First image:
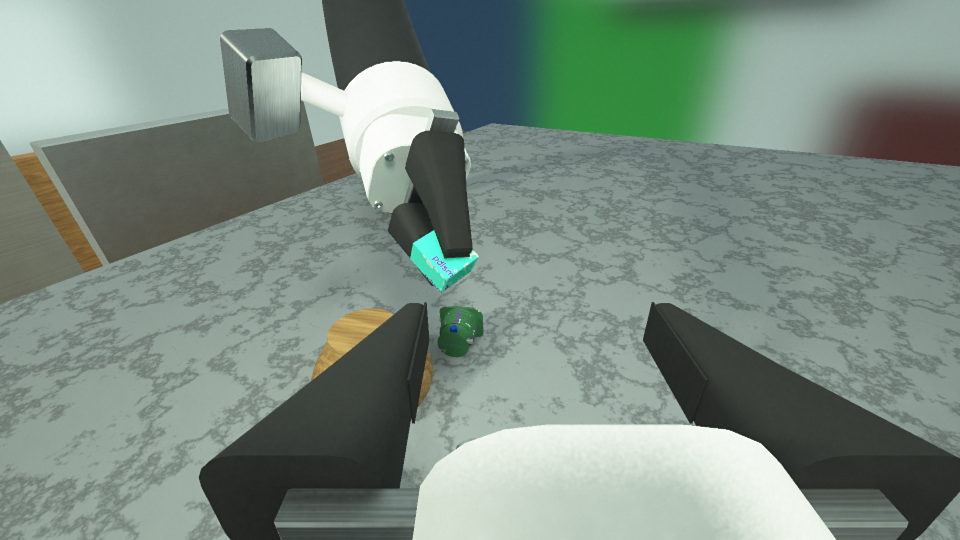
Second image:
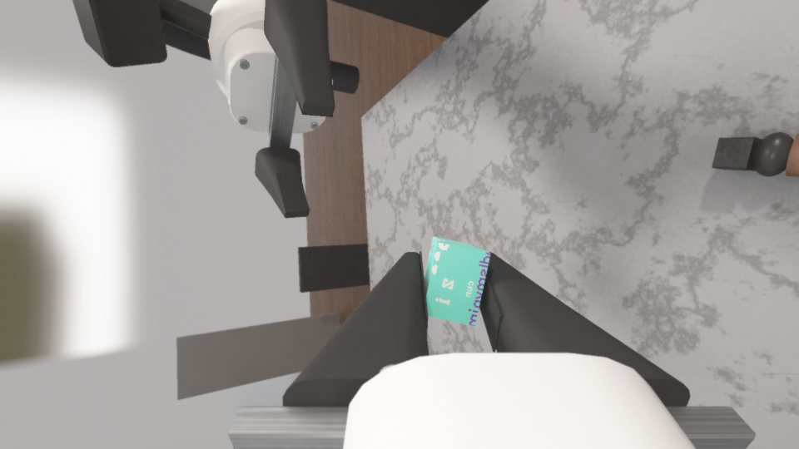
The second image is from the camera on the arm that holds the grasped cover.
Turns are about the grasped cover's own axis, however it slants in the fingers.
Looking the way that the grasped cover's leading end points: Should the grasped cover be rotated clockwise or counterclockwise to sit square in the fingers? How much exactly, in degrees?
11.6° counterclockwise

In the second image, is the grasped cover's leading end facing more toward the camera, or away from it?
away
